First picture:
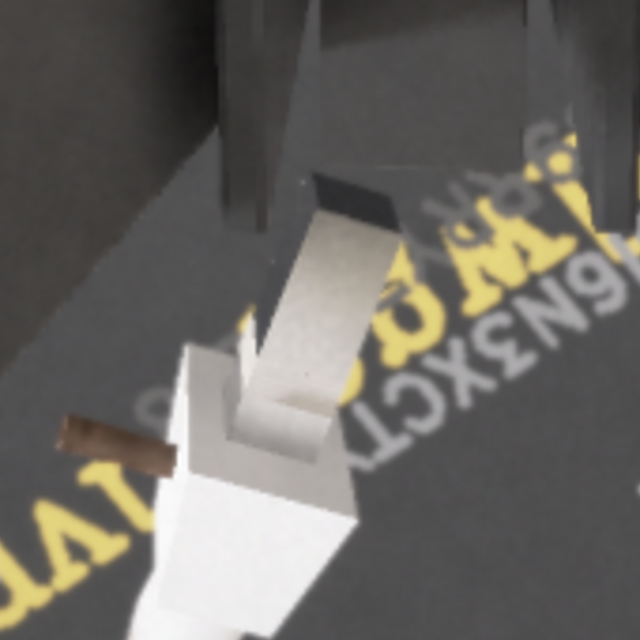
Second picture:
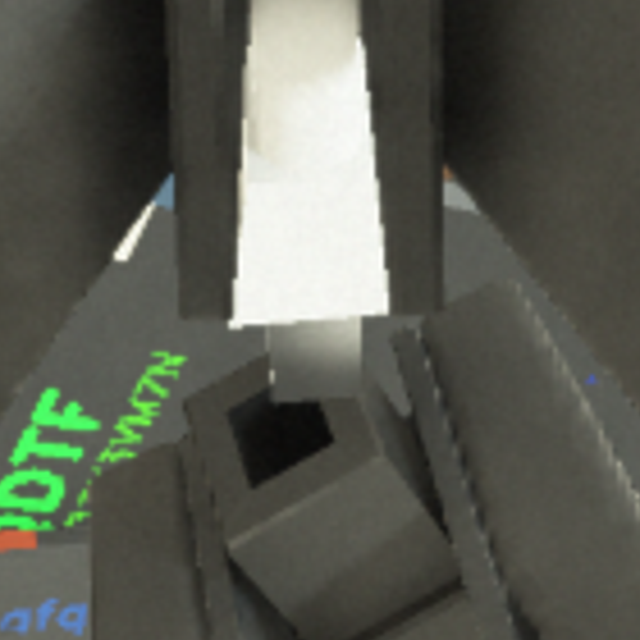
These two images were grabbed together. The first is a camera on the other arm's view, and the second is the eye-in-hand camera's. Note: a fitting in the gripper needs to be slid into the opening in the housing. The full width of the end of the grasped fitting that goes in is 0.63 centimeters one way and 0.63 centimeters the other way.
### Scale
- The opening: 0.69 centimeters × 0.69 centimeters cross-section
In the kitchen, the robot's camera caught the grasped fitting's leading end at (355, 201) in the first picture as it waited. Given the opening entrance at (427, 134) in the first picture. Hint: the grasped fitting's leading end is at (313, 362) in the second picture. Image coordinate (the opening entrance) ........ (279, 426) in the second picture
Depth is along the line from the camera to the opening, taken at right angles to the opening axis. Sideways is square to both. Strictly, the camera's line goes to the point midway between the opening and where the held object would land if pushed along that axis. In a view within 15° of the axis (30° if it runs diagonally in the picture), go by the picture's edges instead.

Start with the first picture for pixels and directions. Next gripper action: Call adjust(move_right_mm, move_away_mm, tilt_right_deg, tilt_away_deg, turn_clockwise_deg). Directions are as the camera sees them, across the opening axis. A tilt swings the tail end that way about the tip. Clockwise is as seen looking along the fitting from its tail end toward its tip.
adjust(4.9, -0.3, 21, 3, -14)
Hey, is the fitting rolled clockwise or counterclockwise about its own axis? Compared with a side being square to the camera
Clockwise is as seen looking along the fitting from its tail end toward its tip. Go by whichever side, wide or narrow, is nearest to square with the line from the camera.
clockwise
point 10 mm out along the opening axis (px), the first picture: (426, 276)
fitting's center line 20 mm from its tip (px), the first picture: (249, 469)
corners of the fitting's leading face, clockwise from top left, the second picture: (266, 327), (352, 319), (362, 397), (272, 405)
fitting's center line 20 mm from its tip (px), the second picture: (308, 182)
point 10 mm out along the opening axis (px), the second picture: (224, 356)
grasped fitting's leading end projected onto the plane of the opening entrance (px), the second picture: (338, 395)
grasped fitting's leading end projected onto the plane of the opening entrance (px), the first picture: (356, 132)
